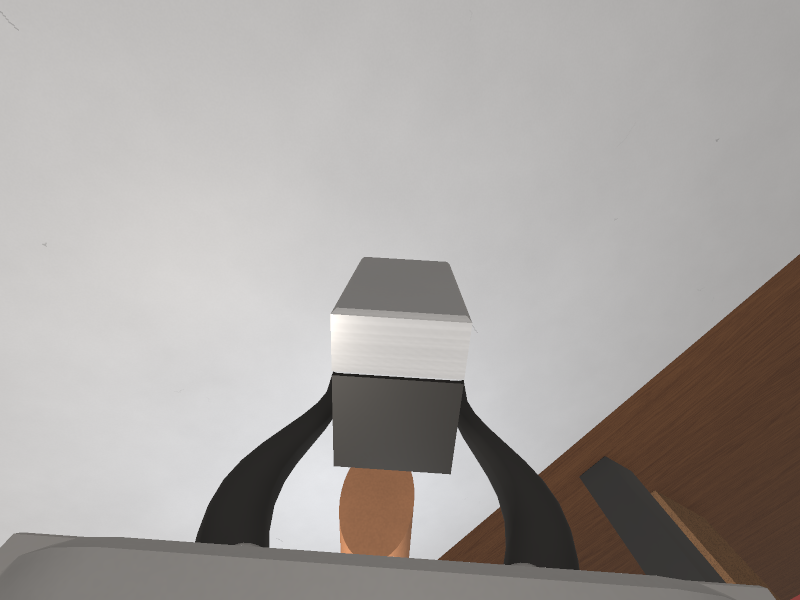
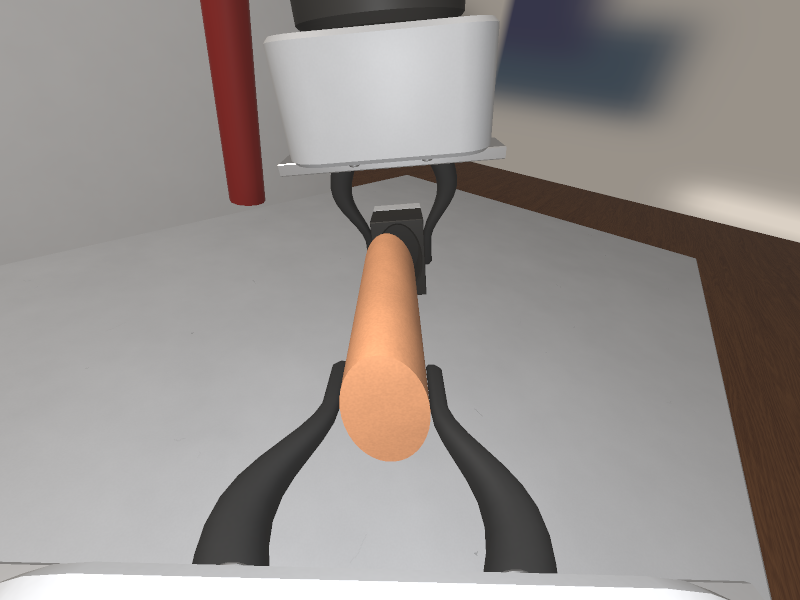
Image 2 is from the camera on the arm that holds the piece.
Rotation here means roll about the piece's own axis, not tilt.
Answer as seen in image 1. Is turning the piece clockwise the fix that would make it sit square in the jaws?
No
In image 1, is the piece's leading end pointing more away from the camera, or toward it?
Toward
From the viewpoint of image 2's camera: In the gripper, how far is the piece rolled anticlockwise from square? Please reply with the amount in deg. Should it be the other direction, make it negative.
+9
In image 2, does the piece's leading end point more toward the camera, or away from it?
Away
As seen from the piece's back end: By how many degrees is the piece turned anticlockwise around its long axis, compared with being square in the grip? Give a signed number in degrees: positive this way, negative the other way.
+9
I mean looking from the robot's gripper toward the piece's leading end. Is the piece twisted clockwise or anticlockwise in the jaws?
Anticlockwise
